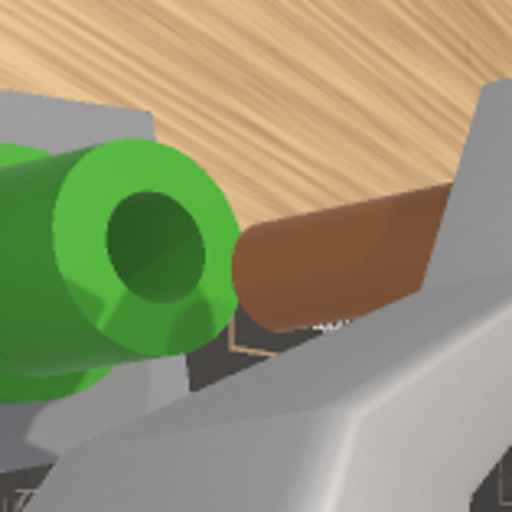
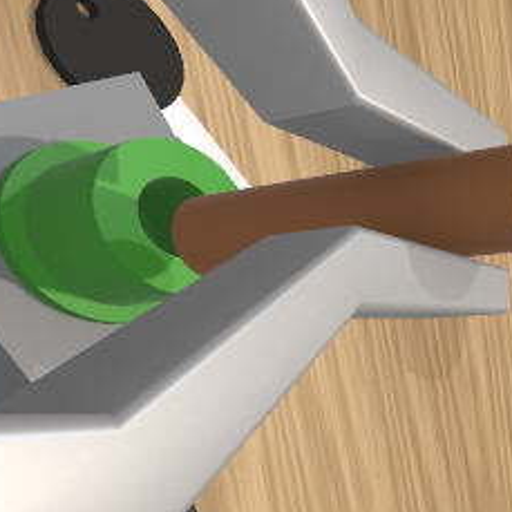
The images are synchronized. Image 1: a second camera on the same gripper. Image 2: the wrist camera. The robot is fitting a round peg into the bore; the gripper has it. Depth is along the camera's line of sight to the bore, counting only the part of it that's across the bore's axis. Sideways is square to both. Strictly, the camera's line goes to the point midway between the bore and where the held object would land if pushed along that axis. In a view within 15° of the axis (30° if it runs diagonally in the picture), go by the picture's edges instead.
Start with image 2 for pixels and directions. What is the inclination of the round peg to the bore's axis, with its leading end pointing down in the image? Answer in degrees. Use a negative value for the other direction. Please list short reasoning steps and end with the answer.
Leading end at (209,239)
30 mm back along its center line: (440,209)
If it were straight, that would be at (429,195)
The difference has a component of 16.1 px down in the image
At about 12.11 px/mm, that's 16.1 / 12.11 = 1.3 mm
Its back end leans asin(1.3 / 30) = 2° that way, so its leading end points up in the image
Final answer: -2

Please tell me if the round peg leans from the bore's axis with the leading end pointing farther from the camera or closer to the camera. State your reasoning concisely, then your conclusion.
If it were straight, the round peg would be seen about 35° from end-on
It's seen about 37° from end-on
Its back end leans 37 - 35 = 2° farther from the camera, so its leading end points closer to the camera
Final answer: closer

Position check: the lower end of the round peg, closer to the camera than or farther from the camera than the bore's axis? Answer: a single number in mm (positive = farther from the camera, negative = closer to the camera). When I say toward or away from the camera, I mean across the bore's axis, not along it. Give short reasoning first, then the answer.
Image 2: leading end at (209,239), bore at (180,217)
Image 1: leading end at (266,278), bore at (158,247)
Let g be the gap along the axis, d the offset away from image 2's camera, and s the offset downward in image 2
s ≈ 2.7 mm
In image 2 it looks 1.6 mm out along the axis: 0.56 g + 0.83 d - 0.02 s = 1.6
In image 1 it looks 4.0 mm across the axis (down is positive): -0.94 d + 0.33 s = 4.0
Solving: g = 7.9 mm, d = -3.3 mm
Final answer: -3.3
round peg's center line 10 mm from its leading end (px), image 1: (377,256)
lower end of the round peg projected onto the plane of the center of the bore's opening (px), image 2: (163,248)
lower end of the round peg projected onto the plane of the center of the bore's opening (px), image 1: (187,292)
